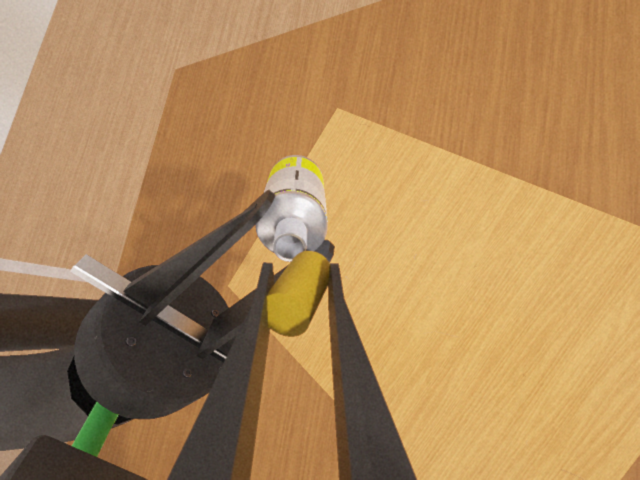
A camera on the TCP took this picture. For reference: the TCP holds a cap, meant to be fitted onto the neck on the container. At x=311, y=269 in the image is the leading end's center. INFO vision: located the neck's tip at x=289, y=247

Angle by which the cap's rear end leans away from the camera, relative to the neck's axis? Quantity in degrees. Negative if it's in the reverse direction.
-1

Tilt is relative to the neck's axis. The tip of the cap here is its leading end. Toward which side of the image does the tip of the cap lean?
Right

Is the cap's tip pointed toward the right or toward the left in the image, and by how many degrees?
Toward the right, 18°

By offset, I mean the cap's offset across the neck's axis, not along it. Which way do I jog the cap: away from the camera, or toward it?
toward

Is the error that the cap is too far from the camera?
Yes
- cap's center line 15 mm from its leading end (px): x=299, y=290
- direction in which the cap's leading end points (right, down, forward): [0.28, -0.42, 0.86]
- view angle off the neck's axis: 30°
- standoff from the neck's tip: 5.2 mm
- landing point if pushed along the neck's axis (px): x=311, y=262
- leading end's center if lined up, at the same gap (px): x=288, y=254
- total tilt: 18°
